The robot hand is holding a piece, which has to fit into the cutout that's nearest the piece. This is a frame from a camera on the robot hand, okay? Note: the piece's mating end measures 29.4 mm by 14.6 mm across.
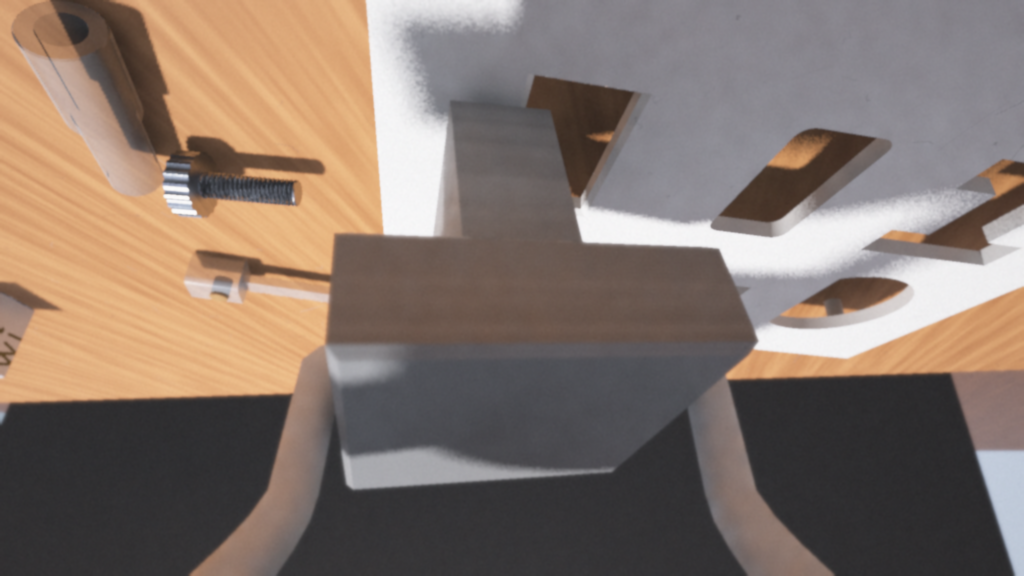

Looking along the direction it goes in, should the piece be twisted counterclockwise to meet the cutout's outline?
Yes.

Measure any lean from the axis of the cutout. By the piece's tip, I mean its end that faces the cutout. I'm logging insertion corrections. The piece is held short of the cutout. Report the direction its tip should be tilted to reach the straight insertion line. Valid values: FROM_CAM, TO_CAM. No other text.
TO_CAM

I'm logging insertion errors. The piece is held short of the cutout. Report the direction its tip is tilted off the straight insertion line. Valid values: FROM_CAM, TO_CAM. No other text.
FROM_CAM

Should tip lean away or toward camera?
toward

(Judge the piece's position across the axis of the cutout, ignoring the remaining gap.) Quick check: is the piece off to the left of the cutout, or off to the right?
It's off to the left.

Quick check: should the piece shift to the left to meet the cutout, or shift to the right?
It should shift to the right.

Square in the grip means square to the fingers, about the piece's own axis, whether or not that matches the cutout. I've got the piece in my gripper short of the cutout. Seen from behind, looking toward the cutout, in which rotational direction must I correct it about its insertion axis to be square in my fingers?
Counter-clockwise

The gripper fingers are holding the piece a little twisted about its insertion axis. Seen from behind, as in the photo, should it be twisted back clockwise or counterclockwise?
Counterclockwise

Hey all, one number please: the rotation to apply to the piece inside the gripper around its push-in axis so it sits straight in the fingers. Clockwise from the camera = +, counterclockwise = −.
-11.7°

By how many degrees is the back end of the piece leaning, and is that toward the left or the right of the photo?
9.0°, toward the right.

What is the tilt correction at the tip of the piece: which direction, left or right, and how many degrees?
Right, 9.0°

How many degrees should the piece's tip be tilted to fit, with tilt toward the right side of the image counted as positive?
9.0°

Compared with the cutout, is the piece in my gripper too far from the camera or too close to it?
It's too far from the camera.

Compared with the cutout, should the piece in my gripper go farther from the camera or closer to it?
It should go closer to the camera.

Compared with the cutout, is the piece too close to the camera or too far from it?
Too far
